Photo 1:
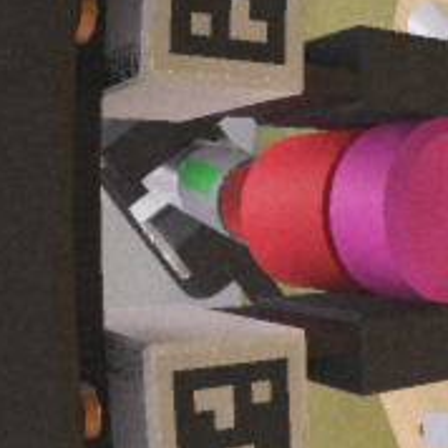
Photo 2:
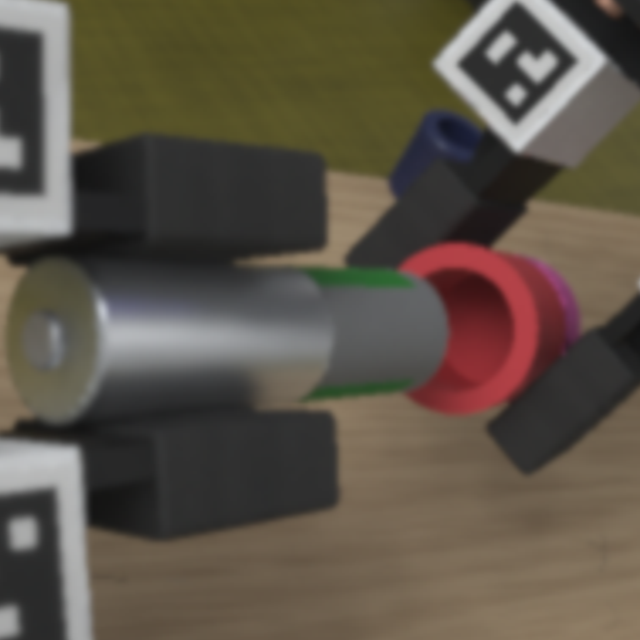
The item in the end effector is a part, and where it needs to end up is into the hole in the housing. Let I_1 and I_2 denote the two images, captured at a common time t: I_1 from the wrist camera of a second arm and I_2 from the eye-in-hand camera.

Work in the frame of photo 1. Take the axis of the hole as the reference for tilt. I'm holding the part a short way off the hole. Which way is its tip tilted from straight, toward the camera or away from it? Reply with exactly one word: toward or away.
toward
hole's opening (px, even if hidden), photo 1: (305, 211)
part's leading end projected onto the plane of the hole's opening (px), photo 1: (314, 200)
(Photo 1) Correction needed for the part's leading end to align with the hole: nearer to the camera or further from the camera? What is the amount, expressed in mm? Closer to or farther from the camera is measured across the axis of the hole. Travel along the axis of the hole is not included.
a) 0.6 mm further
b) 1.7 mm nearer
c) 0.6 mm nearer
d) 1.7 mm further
b
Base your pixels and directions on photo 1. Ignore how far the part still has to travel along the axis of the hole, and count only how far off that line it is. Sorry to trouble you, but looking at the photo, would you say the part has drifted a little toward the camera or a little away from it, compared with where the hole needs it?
away
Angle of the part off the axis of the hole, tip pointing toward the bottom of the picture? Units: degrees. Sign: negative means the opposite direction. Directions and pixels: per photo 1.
10
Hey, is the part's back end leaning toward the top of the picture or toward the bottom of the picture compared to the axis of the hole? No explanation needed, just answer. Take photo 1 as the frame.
up
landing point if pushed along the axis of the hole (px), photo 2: (438, 329)
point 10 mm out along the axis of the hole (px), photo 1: (266, 211)
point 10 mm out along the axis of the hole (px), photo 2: (429, 330)
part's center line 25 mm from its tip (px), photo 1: (208, 181)
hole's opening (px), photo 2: (454, 329)
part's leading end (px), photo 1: (259, 202)
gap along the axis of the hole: 14.5 mm
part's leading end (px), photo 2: (398, 331)
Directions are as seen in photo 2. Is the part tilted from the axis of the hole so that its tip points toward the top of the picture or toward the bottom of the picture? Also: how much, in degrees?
down, 1°
